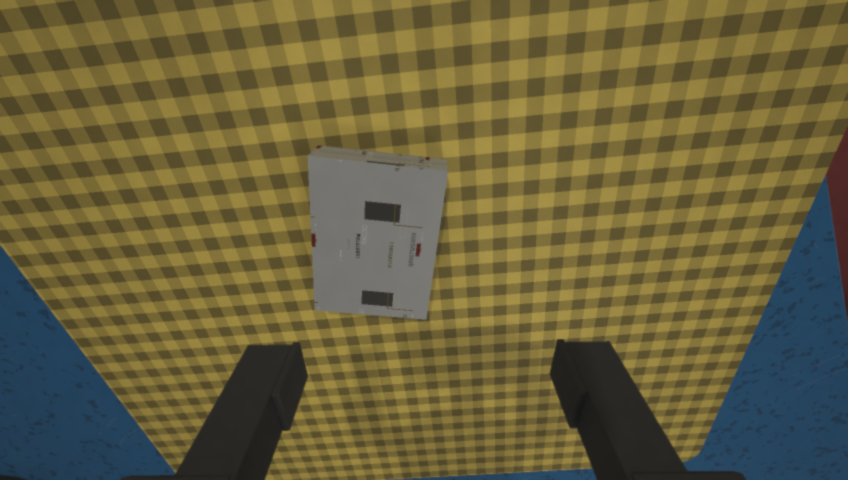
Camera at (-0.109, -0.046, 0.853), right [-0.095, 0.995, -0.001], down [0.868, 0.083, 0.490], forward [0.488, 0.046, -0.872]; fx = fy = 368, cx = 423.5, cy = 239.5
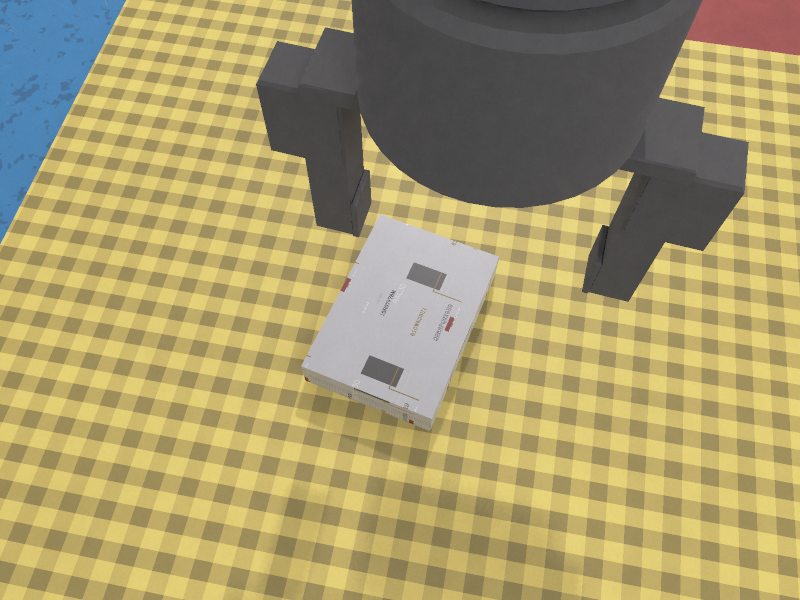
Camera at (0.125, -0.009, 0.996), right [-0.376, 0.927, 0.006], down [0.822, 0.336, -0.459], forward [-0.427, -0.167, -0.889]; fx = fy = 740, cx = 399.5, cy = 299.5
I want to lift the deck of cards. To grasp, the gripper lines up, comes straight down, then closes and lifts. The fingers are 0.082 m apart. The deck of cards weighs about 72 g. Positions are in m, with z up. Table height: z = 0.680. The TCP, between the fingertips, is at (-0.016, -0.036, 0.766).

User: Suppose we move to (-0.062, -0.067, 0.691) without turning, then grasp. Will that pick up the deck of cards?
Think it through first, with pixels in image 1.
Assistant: Open fingertips: (275, 150) and (460, 147)
Their height above the table: 0.011 m
Way in: clear.
The fingers overlap it by 0.006 m from their tips.
They meet a corner or a slope.
That's too steep for friction to hold.
Answer: No.
